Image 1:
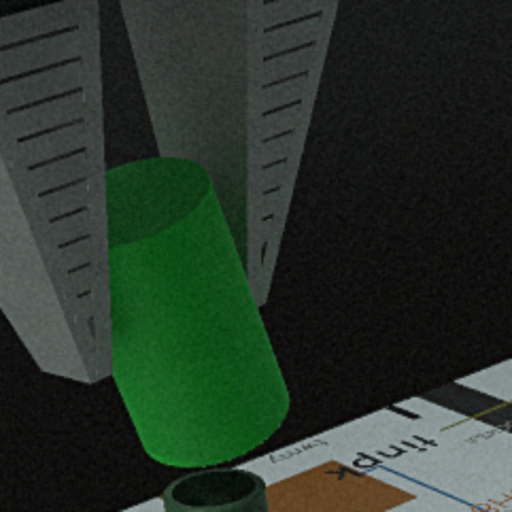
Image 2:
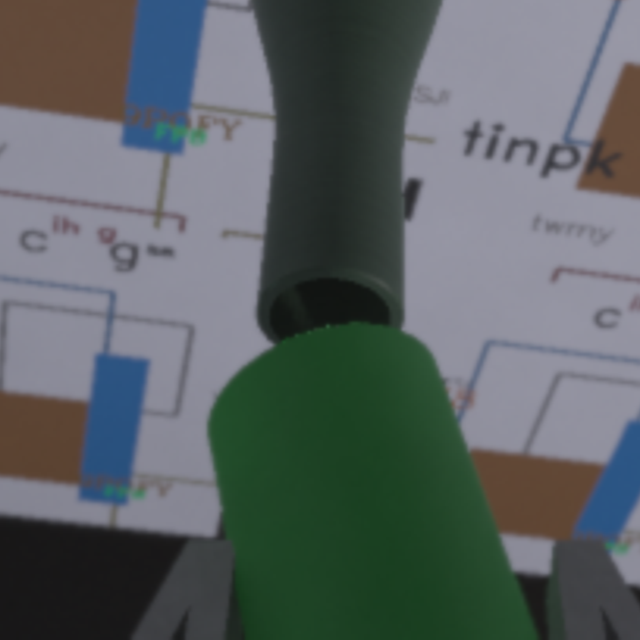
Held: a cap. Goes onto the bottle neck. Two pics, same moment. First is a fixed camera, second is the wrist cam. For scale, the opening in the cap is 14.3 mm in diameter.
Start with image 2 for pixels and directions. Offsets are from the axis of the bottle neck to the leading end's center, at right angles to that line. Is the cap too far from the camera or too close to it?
Too close to the camera, by 2.3 mm.

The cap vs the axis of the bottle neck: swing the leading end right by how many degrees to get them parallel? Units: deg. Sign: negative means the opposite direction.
16

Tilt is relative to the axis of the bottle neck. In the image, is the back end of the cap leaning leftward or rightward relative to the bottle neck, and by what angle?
Rightward, 16°

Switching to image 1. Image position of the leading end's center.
(216, 420)

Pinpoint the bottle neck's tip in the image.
(213, 488)

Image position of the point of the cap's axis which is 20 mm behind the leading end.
(162, 284)

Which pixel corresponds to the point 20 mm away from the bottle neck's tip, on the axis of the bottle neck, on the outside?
(191, 338)

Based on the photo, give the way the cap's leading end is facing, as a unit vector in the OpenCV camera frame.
[0.20, 0.73, 0.66]

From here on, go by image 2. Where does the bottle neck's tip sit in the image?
(330, 318)

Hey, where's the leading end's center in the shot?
(324, 402)

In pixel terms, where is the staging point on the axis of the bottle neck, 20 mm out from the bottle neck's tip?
(318, 542)

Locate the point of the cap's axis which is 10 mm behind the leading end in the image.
(356, 517)

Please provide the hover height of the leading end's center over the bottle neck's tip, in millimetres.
9.8 mm

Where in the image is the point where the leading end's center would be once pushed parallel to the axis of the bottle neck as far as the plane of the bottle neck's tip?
(329, 301)

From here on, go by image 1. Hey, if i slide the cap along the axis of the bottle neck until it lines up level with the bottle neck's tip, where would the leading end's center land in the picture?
(226, 492)
